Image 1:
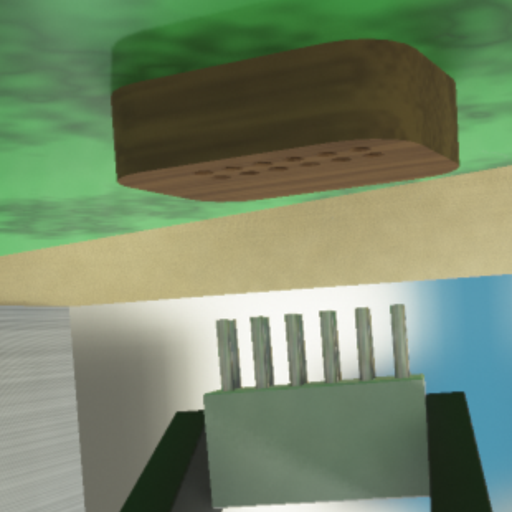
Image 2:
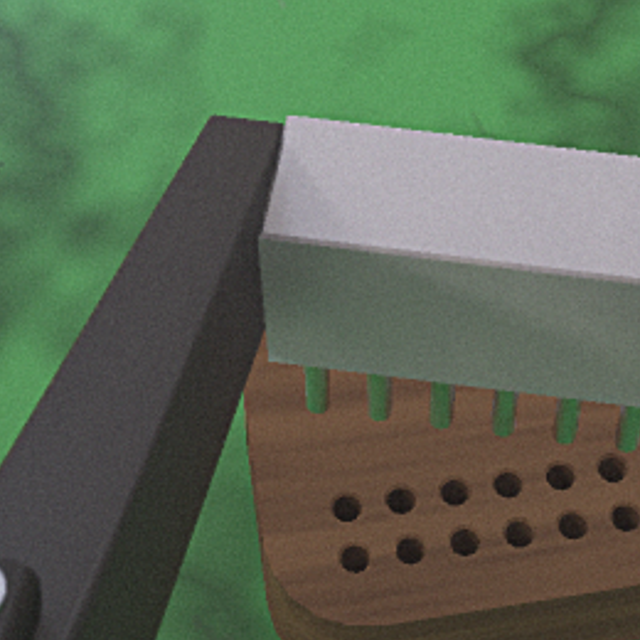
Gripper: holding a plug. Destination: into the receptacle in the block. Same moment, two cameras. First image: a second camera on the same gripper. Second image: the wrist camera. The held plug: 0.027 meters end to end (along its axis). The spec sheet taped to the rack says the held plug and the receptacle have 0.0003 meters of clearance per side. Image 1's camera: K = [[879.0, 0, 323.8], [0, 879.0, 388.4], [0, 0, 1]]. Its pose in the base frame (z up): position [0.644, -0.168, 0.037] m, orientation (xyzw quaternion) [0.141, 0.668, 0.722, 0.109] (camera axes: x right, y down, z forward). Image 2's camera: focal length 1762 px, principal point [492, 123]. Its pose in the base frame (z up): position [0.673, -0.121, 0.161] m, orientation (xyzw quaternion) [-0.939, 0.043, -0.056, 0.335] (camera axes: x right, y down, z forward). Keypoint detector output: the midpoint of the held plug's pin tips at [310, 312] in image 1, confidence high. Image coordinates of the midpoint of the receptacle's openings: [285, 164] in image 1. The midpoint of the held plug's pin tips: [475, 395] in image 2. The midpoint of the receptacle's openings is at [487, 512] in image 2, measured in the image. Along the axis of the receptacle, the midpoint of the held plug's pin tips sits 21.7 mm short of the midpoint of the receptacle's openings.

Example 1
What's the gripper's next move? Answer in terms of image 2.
Twist the plug 18° anticlockwise, as seen from its tail end. Move the plug 2.5 mm to the right and 0.9 mm away from the viewer. Then guide it straight in.
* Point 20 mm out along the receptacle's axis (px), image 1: [294, 301]
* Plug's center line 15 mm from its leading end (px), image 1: [318, 414]
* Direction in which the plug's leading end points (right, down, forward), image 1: [-0.08, -1.00, -0.06]
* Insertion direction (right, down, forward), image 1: [-0.06, -1.00, -0.07]
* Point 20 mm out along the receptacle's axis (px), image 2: [504, 401]
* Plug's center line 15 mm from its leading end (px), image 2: [484, 294]
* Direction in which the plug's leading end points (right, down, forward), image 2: [-0.05, 0.63, 0.77]
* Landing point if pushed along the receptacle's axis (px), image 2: [459, 517]
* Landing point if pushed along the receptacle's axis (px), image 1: [301, 161]
